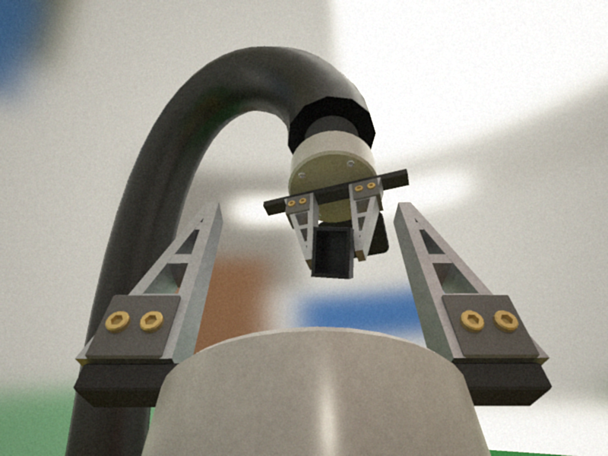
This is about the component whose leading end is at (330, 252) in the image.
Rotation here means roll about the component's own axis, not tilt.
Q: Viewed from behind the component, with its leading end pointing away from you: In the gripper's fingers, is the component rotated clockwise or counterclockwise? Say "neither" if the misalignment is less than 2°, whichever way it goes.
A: counterclockwise
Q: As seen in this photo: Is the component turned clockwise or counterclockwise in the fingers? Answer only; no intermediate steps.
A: clockwise
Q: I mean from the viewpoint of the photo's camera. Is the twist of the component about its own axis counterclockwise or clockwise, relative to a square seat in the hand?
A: clockwise
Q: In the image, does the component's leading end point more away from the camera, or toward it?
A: toward
